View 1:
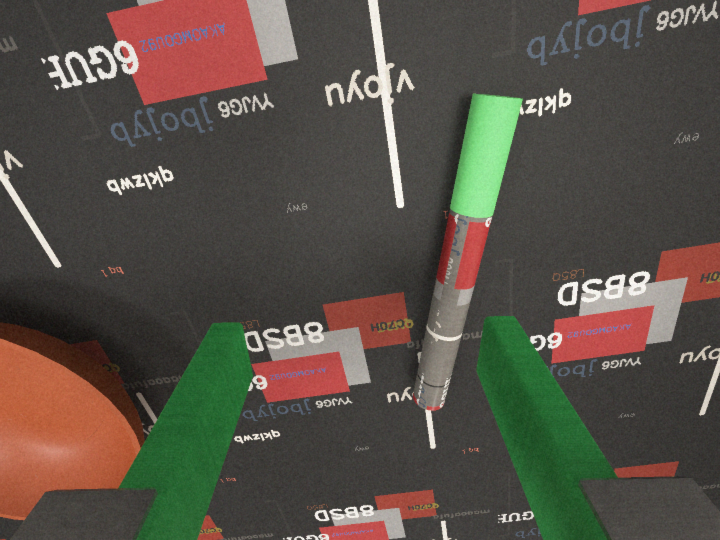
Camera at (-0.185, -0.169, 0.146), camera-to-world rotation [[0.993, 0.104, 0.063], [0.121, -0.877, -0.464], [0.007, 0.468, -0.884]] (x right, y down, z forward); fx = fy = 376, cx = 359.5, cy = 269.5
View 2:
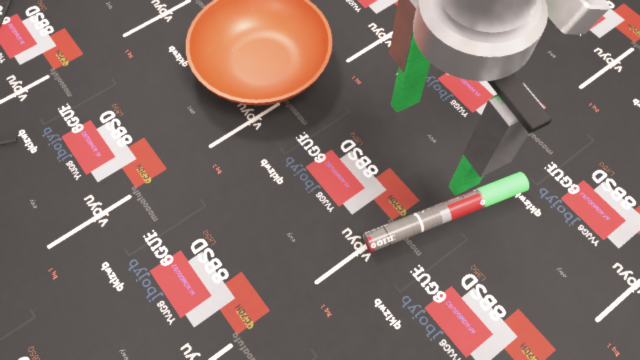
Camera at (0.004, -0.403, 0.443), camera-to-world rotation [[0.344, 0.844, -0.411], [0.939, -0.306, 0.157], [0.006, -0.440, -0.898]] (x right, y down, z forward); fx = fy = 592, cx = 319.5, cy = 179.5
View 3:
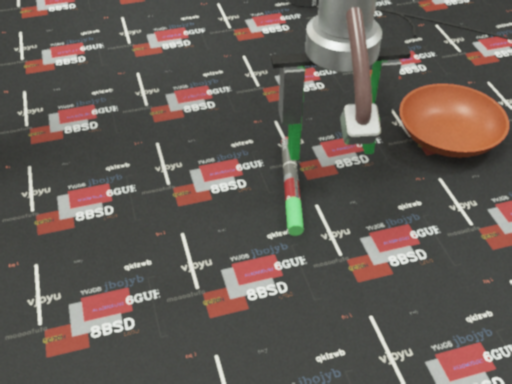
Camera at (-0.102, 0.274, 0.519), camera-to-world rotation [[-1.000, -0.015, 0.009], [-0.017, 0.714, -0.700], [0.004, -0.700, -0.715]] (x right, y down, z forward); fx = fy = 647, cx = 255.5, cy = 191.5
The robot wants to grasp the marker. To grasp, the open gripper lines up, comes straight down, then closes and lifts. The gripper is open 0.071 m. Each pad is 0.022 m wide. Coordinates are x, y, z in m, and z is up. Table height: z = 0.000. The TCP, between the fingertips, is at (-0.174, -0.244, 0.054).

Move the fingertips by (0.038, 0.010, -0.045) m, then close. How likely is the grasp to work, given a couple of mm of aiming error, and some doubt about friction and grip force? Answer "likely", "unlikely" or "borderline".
borderline

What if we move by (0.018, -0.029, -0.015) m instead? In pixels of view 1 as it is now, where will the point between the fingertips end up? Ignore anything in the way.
(399, 383)

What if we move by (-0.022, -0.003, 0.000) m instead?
(293, 347)
